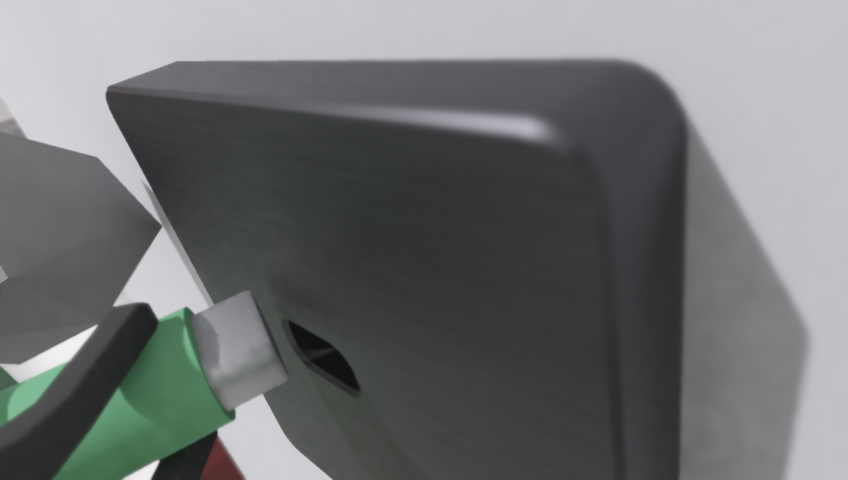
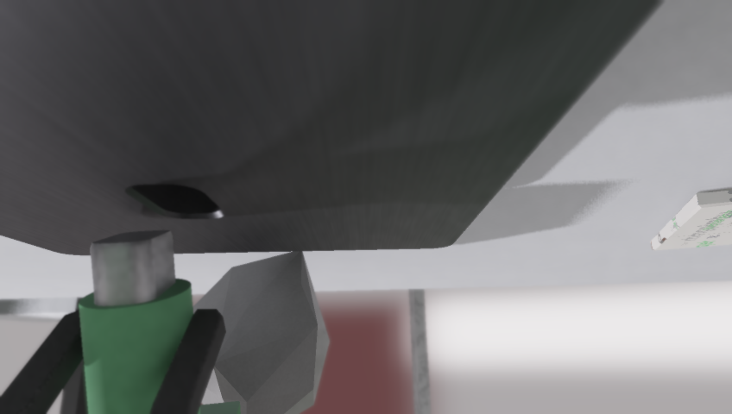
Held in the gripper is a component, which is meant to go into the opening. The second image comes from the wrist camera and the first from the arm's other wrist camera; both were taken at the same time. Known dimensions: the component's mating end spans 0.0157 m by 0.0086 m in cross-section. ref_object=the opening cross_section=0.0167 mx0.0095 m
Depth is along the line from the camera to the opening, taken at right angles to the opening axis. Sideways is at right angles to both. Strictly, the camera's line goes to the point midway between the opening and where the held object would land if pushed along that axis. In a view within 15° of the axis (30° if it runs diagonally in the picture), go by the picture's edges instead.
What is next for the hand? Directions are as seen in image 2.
Swing the component's tail end 10° left and 19° closer to the camera, pivoting on its leading end. Turn it 7° counterclockwise, as seen from its tail end. Shift the component 5.8 mm right and 5.3 mm closer to the camera. Then slide it straight in.
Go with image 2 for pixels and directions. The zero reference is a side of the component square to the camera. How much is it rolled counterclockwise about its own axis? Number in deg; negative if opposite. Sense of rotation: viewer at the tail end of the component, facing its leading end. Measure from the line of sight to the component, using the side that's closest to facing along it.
19
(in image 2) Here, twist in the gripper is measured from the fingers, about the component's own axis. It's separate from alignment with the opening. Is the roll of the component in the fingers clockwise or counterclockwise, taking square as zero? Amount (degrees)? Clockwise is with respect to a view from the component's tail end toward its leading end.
clockwise, 8°
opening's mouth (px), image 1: (319, 357)
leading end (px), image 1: (269, 332)
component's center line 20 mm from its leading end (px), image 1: (128, 401)
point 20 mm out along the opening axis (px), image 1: (202, 452)
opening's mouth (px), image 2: (179, 203)
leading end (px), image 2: (134, 236)
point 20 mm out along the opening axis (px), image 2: (166, 339)
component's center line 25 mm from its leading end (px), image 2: (146, 391)
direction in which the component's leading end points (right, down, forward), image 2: [-0.04, -1.00, -0.07]
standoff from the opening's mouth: 4.4 mm
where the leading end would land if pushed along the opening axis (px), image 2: (137, 209)
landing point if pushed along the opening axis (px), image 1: (293, 314)
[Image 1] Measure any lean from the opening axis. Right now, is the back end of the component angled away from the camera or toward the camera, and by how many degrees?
Away from the camera, 17 degrees
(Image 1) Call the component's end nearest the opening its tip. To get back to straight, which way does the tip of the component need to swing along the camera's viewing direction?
Away from the camera
